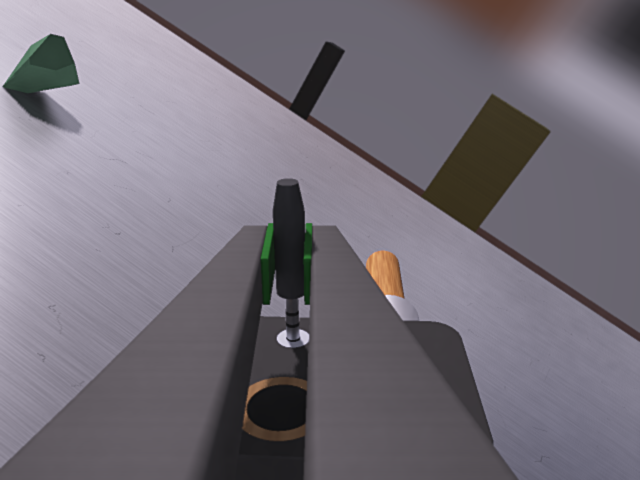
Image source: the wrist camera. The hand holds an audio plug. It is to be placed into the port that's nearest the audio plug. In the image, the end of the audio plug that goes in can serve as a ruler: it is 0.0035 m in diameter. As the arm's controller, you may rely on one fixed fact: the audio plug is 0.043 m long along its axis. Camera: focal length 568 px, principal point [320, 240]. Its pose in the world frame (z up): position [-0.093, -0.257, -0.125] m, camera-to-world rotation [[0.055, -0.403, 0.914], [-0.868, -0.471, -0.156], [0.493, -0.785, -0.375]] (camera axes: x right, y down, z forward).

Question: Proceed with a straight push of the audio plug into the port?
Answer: Yes. It's lined up and straight, so push it straight in.
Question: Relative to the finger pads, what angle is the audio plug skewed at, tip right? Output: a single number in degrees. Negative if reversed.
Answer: 1
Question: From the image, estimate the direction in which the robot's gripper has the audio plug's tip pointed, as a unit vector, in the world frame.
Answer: [0.03, -0.50, -0.87]
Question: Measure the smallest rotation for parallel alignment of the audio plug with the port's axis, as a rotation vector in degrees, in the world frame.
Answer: [0, 2, -1]
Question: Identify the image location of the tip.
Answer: [293, 337]
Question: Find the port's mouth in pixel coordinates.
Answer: [293, 338]
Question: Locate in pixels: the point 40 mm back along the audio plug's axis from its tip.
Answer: [288, 194]
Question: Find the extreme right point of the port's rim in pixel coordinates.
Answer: [300, 337]
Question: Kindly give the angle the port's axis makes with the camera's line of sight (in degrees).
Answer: 56°
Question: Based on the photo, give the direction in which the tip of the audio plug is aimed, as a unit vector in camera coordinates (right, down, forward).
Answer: [0.01, 0.90, 0.43]
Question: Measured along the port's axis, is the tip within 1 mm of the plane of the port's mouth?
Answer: yes
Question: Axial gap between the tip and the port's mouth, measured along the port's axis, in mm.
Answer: 0.2 mm
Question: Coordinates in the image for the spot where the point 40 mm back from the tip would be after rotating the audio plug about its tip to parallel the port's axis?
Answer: [289, 192]
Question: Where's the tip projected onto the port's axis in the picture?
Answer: [293, 337]
